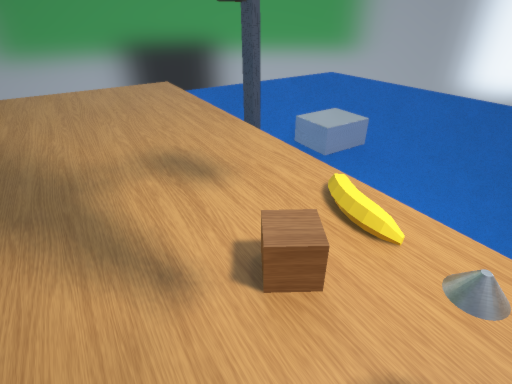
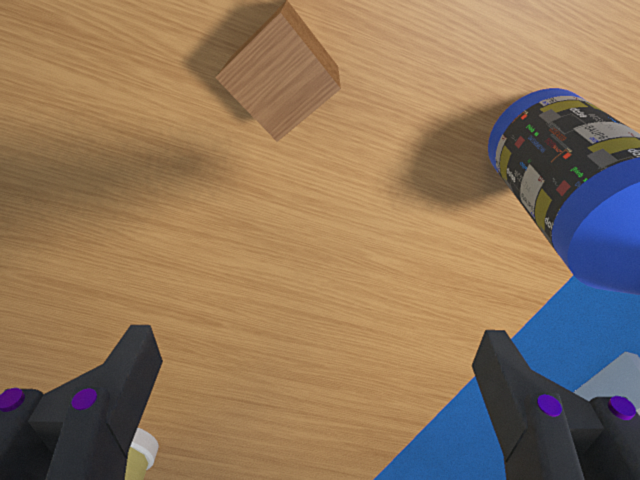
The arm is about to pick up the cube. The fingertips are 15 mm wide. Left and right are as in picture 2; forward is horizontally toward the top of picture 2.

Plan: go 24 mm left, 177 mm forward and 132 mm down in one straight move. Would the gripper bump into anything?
No.
